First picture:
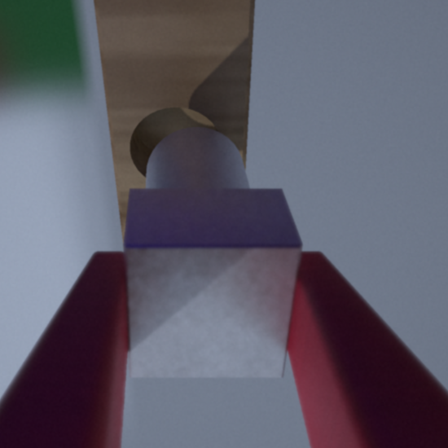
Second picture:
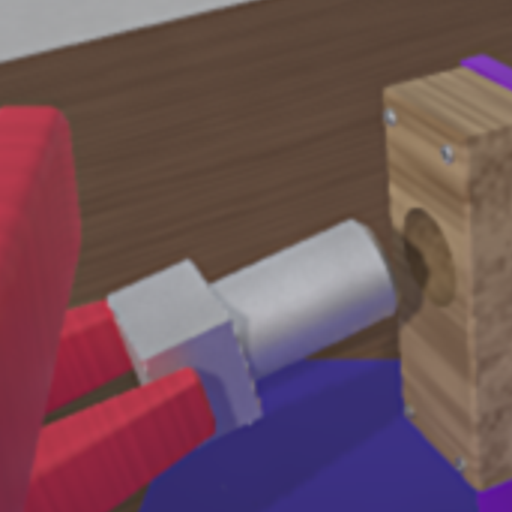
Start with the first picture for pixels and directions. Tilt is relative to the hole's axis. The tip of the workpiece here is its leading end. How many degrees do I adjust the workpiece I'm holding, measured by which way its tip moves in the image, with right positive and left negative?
2°

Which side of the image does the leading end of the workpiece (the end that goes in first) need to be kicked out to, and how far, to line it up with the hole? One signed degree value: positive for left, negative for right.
-2°

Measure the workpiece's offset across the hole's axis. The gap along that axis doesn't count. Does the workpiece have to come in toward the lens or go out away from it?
out

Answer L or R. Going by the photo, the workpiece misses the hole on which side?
R

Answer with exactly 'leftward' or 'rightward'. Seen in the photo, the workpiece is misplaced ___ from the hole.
rightward

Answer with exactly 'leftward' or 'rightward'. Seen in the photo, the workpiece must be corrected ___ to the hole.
leftward

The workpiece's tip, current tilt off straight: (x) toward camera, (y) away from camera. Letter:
y
